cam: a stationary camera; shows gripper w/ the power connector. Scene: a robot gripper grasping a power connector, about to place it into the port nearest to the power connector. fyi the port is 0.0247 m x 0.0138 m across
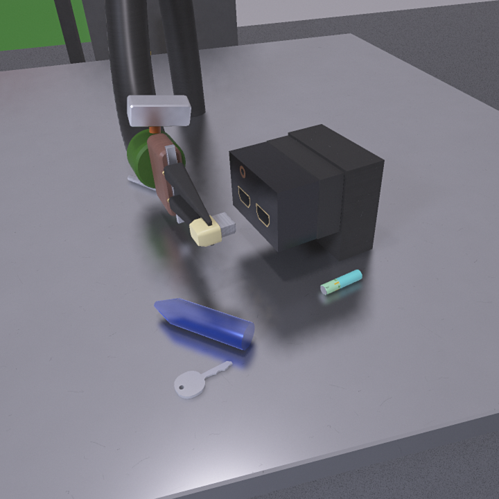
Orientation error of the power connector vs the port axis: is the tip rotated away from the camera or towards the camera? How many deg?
0°
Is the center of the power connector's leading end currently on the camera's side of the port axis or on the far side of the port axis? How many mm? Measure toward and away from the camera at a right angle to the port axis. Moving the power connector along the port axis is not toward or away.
Unclear from this view: somewhere between 1.0 mm to the far side and 12.0 mm to the far side. I'd look again from closer, or from another side.
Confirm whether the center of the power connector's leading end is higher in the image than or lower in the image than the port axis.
Higher
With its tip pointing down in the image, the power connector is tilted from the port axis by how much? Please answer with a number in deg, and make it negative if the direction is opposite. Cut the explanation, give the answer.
0
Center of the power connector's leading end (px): (230, 223)
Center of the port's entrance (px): (262, 216)
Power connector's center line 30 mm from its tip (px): (201, 232)
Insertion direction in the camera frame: [0.89, -0.30, 0.34]
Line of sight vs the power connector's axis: 72°
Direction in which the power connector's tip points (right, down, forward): [0.89, -0.31, 0.34]
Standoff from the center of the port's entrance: 32.5 mm
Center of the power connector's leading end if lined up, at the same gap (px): (232, 225)
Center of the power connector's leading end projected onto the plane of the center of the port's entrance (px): (260, 213)
